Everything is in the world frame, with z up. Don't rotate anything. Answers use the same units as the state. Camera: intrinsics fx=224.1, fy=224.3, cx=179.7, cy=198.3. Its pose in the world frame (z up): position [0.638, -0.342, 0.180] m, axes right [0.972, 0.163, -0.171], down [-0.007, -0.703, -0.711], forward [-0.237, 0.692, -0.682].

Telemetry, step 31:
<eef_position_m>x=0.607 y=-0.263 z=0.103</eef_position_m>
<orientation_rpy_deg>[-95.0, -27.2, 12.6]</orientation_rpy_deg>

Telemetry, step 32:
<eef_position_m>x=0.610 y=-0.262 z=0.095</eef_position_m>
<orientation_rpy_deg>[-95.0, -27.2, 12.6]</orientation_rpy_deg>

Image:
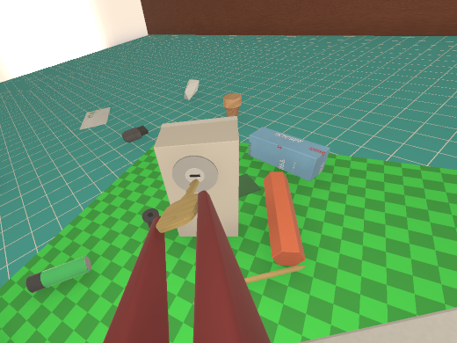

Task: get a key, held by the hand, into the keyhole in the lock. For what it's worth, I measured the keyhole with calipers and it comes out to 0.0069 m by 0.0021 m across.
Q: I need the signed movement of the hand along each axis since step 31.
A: x=0.003 y=0.001 z=-0.008

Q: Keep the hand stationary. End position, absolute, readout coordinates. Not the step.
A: x=0.610 y=-0.262 z=0.095
